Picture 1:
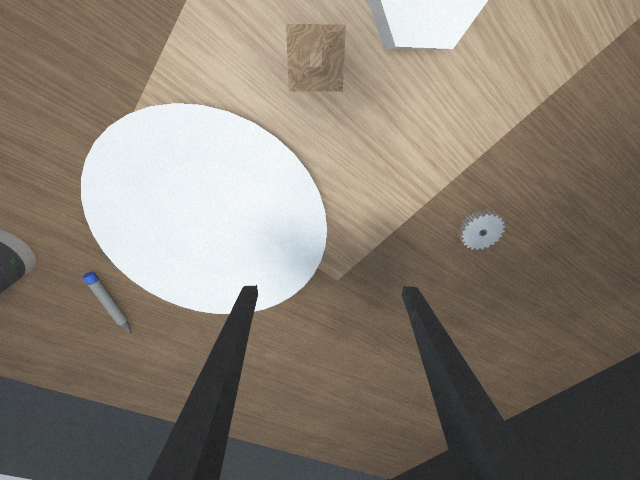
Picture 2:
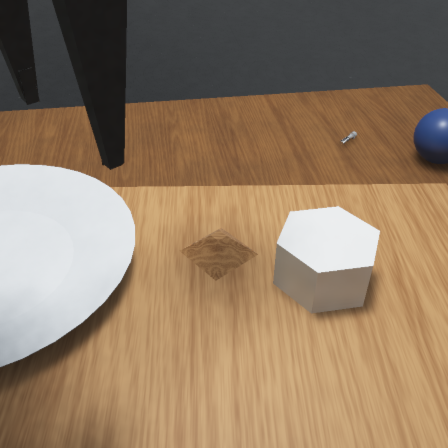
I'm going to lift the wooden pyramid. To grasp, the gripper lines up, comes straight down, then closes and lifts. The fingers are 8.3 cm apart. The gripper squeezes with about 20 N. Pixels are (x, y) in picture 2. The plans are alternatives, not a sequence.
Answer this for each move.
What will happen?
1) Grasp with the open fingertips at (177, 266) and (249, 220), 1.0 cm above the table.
It slips out of the fingers as they lift.
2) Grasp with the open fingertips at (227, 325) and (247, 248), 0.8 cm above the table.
A finger hits the wooden pyramid on the way in.
